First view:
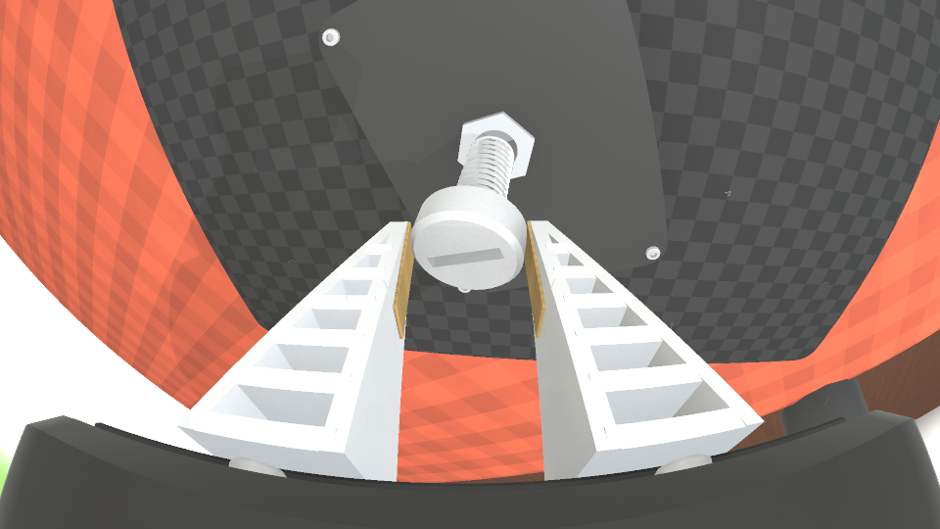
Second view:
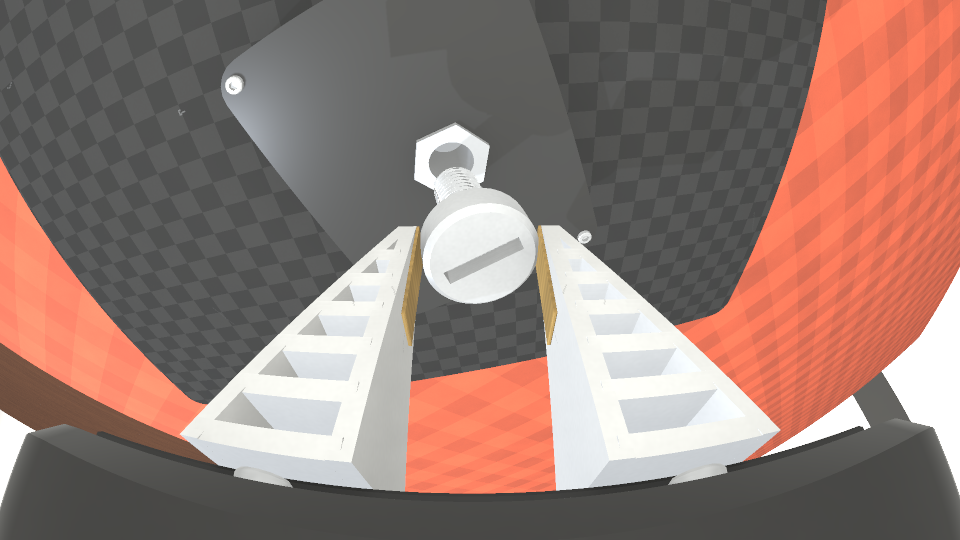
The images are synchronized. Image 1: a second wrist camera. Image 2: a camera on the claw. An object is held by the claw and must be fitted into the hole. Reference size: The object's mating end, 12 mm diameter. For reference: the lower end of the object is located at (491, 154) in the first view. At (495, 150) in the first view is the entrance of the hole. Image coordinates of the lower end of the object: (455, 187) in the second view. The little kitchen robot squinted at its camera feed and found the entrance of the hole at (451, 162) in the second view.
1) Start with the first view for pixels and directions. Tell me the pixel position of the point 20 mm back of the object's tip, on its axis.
(478, 206)
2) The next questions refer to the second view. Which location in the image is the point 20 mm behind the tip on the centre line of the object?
(469, 222)
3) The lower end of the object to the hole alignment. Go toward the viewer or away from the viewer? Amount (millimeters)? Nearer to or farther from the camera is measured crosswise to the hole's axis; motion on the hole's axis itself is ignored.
toward, 2.9 mm
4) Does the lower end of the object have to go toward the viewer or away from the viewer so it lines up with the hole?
toward
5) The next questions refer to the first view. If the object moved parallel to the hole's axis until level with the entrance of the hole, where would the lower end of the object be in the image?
(495, 141)
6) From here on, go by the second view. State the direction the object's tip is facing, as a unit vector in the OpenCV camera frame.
[-0.20, -0.57, 0.80]
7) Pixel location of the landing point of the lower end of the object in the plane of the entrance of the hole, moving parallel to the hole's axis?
(452, 171)
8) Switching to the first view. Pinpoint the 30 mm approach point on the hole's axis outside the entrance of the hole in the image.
(480, 212)
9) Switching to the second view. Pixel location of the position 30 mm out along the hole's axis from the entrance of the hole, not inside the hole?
(466, 228)
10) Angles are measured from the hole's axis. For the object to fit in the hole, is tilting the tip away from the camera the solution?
No
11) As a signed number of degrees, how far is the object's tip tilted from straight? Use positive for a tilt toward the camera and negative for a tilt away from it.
-8°
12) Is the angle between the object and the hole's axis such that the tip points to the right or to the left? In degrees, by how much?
left, 4 degrees
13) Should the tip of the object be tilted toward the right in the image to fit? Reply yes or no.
yes
